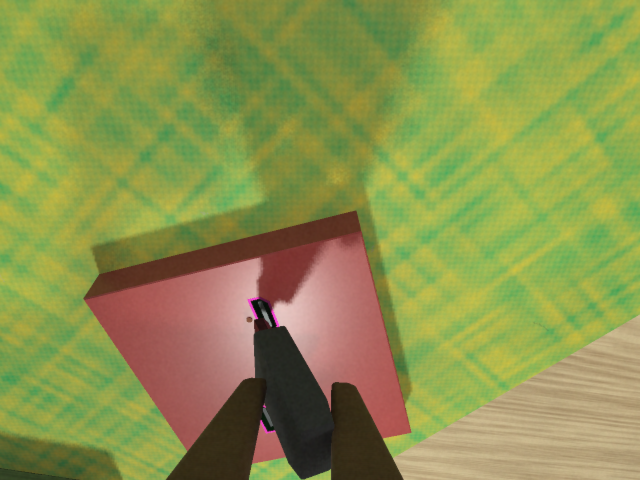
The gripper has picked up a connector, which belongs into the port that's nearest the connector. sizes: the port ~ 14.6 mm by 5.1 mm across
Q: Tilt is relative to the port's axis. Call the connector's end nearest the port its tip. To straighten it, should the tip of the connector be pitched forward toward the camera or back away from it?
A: The tip should be pitched forward toward the camera.

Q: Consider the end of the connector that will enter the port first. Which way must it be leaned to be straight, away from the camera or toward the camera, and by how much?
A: Toward the camera, 8°

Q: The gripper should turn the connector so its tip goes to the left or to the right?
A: So the tip goes to the right.

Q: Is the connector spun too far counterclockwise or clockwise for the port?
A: Clockwise

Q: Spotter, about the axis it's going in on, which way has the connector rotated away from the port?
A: Clockwise

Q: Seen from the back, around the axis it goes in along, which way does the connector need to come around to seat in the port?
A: Counterclockwise
